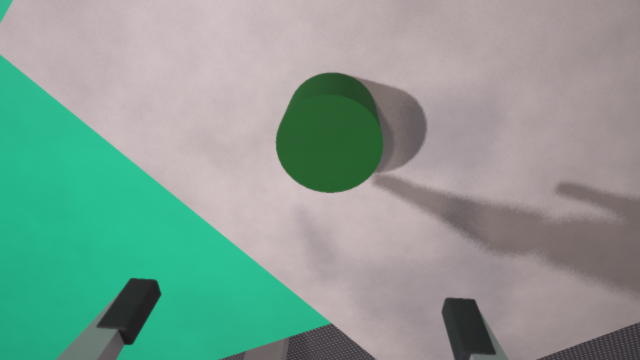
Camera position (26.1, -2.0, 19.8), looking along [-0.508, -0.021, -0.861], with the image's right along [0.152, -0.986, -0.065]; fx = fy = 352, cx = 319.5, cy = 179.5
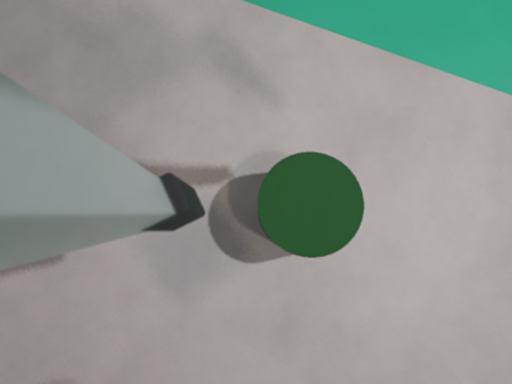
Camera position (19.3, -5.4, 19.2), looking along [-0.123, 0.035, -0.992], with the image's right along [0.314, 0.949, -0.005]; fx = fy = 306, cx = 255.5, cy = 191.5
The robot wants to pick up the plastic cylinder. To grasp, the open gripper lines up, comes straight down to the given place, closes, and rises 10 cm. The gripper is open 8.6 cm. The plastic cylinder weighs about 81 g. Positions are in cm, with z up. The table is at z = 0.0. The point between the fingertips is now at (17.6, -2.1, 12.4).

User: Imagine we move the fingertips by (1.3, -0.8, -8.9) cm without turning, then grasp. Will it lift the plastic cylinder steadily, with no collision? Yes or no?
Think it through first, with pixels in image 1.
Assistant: Open fingertips: (253, 136) and (424, 143)
Their height above the table: 3.5 cm
Way in: clear.
The fingers overlap it by 0.7 cm from their tips.
Width at the pads: 5.2 cm
Once gripped, the pads press on it head-on.
Weight: about 81 g
Center of mass: (330, 131), 0.1 cm horizontally from the middle of where it's gripped
The pads can hold that.
Answer: Yes

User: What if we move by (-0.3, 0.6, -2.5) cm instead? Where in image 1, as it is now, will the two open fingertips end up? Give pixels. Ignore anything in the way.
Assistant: (175, 239) and (408, 252)

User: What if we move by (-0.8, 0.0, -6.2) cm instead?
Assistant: (221, 197) and (405, 206)
